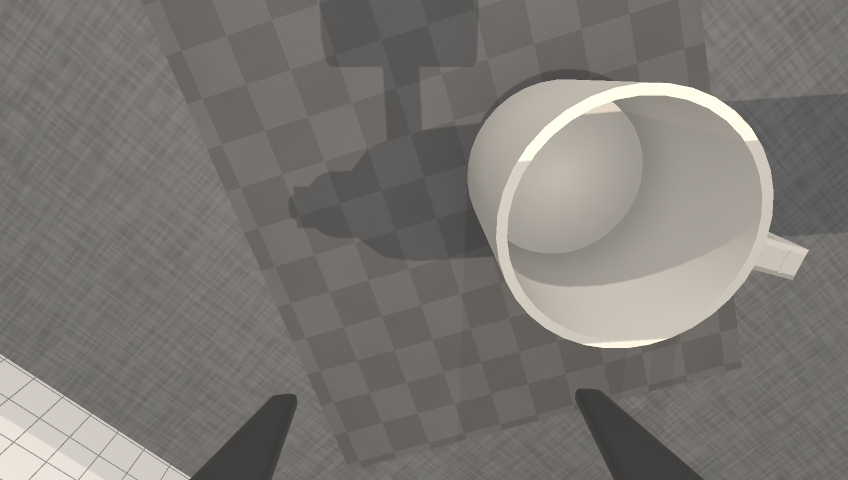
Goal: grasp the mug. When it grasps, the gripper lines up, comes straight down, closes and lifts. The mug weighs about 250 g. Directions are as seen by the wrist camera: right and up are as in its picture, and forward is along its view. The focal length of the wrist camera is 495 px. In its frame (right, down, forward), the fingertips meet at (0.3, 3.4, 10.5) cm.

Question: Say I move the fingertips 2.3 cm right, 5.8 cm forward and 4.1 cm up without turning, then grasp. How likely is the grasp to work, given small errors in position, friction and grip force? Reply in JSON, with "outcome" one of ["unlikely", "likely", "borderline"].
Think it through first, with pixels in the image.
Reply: Open fingertips: (411, 217) and (590, 215)
Their height above the table: 8.2 cm
Way in: clear.
The fingers overlap it by 0.8 cm from their tips.
Width at the pads: 0.3 cm
Once gripped, the pads press on it about 5° from head-on.
Weight: about 250 g
Center of mass: (594, 194), 4.7 cm horizontally from the middle of where it's gripped
The pads can hold that.
Answer: {"outcome": "likely"}
